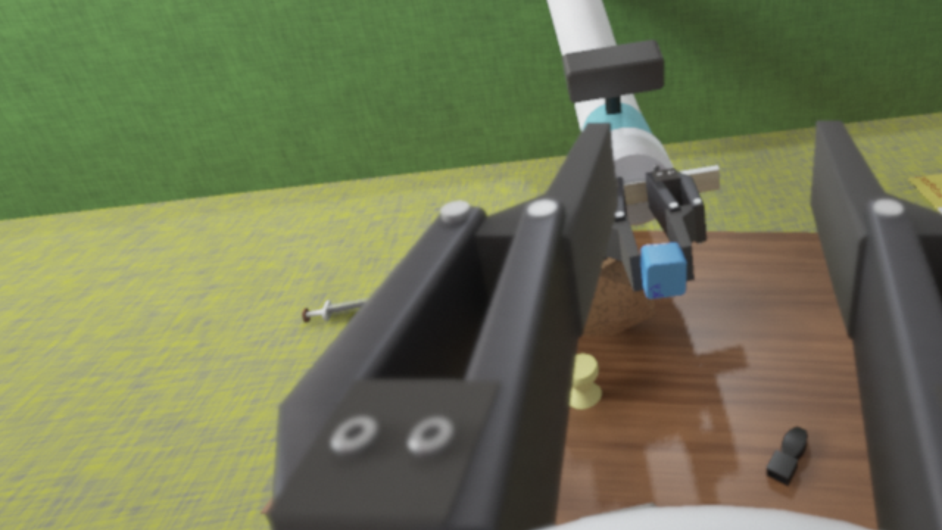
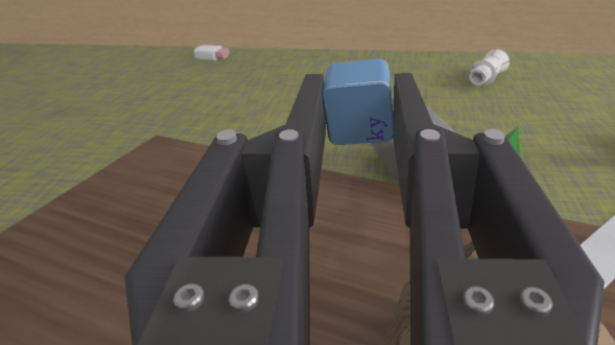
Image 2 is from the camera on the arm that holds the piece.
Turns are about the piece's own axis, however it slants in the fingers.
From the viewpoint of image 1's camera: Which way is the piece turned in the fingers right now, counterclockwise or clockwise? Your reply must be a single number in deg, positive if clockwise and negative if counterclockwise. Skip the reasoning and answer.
5.6
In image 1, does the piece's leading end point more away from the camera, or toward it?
toward
